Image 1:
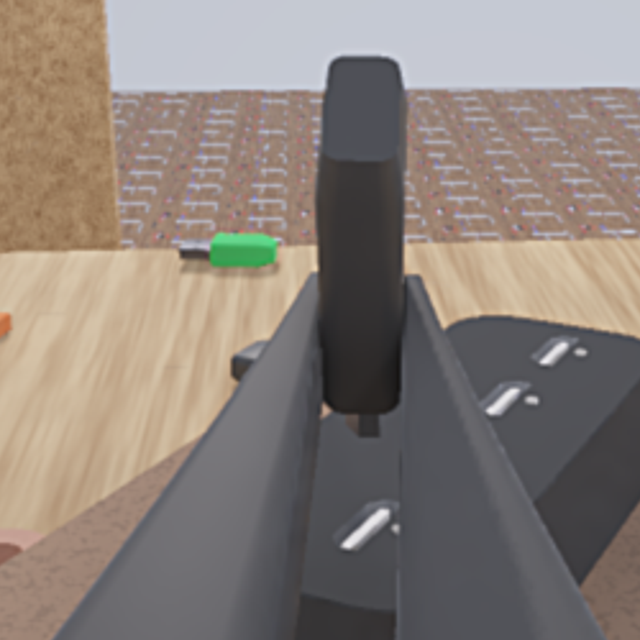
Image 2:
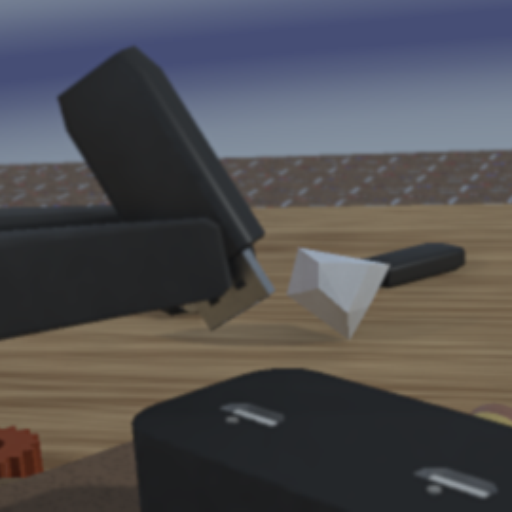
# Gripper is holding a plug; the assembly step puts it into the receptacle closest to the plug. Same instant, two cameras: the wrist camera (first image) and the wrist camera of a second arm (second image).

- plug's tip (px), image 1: (364, 395)
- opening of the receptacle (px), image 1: (365, 522)
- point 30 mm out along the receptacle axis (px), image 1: (363, 314)
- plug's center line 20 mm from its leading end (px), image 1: (363, 294)
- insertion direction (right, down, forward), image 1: [-0.02, 0.95, 0.30]
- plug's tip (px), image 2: (245, 310)
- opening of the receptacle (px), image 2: (255, 412)
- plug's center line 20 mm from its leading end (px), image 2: (184, 213)
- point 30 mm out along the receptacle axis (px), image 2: (239, 247)
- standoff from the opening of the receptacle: 18.7 mm
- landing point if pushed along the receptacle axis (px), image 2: (255, 412)
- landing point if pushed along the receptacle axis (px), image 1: (365, 522)
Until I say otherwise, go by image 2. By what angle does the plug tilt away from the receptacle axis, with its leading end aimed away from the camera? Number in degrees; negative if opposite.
-13
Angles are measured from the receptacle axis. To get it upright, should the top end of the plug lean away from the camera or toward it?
toward
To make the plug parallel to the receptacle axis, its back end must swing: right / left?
right
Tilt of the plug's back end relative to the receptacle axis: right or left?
left
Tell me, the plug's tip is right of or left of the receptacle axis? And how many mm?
0.0 mm
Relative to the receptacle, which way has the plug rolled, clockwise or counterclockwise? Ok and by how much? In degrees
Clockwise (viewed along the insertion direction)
26° counterclockwise
